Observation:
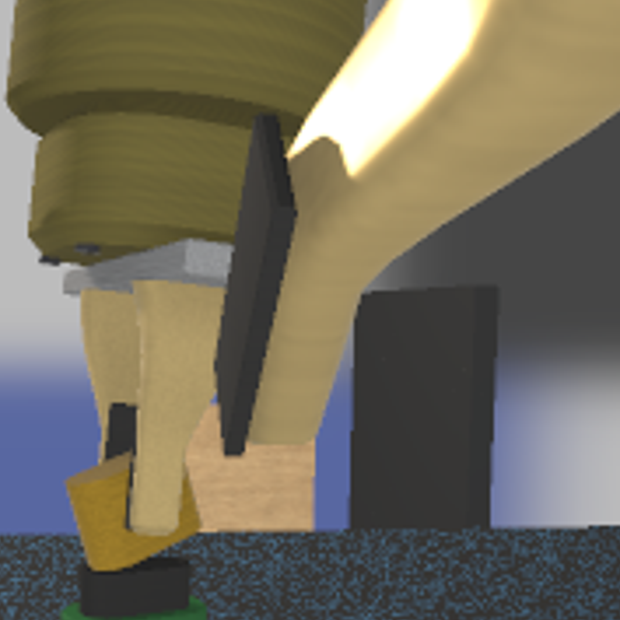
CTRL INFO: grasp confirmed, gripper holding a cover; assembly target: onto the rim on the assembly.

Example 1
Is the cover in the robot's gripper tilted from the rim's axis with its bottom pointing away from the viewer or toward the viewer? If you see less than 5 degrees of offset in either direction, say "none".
none

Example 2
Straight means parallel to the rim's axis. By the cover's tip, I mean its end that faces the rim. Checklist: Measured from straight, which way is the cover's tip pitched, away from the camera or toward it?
The tip is pitched 4° away from the camera.

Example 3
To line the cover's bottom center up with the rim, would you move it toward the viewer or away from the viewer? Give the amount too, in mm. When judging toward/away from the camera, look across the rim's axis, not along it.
Can't tell exactly from this view: somewhere between 7 mm toward and 6 mm away. A closer look or another angle would help.

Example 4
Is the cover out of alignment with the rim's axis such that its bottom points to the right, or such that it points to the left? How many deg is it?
right, 15 degrees

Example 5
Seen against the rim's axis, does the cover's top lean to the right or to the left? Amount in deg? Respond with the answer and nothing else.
left, 15 degrees

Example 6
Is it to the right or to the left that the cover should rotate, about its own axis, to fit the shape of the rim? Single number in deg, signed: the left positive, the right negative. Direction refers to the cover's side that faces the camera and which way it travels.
+12

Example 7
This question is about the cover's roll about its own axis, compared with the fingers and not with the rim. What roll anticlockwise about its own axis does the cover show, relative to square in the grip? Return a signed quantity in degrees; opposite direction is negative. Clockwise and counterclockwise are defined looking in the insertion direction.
+21
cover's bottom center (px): (146, 546)
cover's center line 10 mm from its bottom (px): (135, 503)
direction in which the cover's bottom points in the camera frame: [0.27, 0.95, 0.14]
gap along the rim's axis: 4 mm
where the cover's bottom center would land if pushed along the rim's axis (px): (146, 563)
